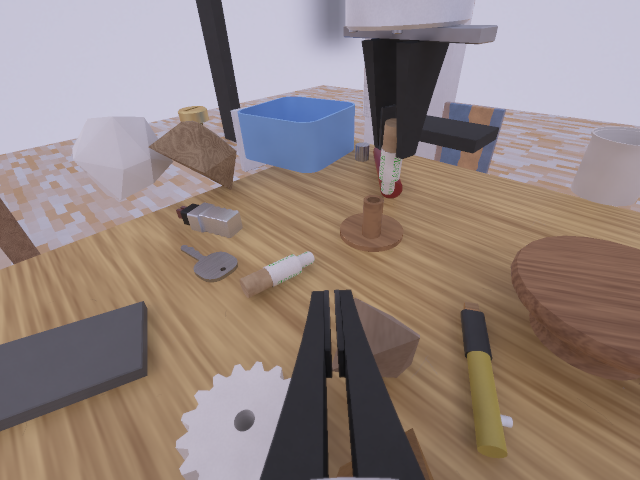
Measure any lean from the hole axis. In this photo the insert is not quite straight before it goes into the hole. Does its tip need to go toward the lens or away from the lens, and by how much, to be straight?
Toward the lens, 9°
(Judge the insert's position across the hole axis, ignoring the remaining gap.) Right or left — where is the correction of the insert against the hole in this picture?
Left
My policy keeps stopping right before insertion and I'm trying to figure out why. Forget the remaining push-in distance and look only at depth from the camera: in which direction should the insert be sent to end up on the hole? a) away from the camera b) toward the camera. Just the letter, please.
b
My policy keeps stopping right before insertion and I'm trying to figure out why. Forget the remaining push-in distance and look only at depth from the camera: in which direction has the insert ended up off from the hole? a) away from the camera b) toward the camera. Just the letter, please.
a
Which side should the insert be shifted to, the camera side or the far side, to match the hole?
The camera side, 6.1 mm.
